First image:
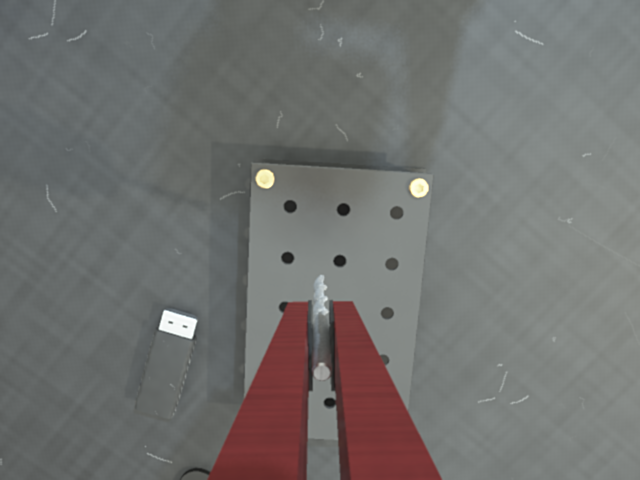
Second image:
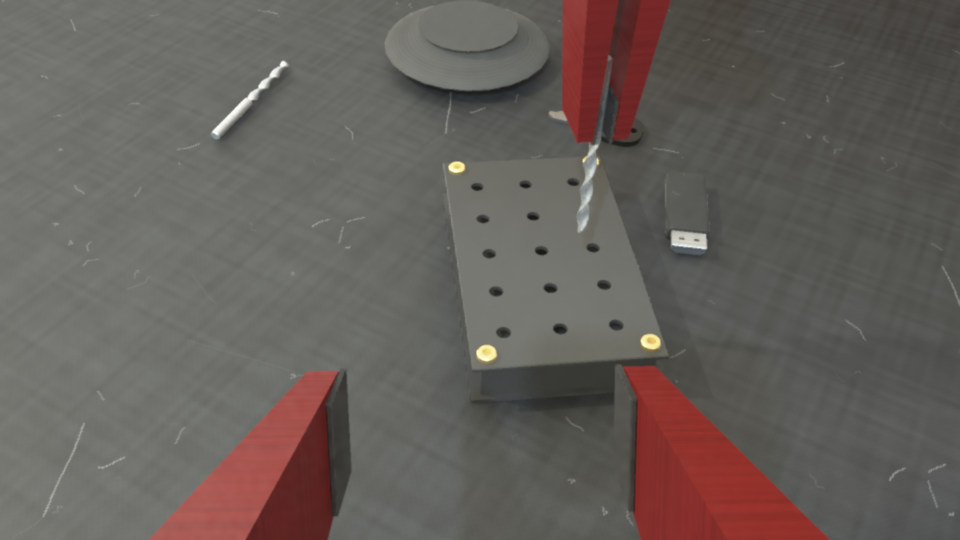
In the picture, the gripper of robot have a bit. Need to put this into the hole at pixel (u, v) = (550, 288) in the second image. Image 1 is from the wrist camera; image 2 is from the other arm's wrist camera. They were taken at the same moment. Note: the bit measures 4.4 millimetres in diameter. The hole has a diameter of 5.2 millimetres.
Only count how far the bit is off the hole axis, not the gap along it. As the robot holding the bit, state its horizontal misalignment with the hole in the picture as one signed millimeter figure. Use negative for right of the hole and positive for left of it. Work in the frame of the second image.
-7.8 mm
